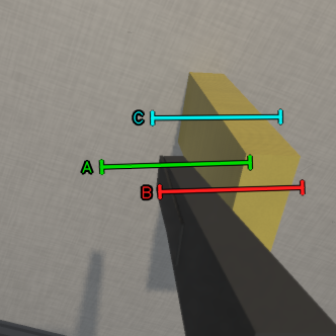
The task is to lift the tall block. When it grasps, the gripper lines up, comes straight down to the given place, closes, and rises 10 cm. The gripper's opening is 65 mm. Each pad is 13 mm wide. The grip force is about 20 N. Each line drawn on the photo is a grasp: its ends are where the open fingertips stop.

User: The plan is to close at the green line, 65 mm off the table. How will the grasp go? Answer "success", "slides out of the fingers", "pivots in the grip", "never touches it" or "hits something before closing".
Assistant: hits something before closing
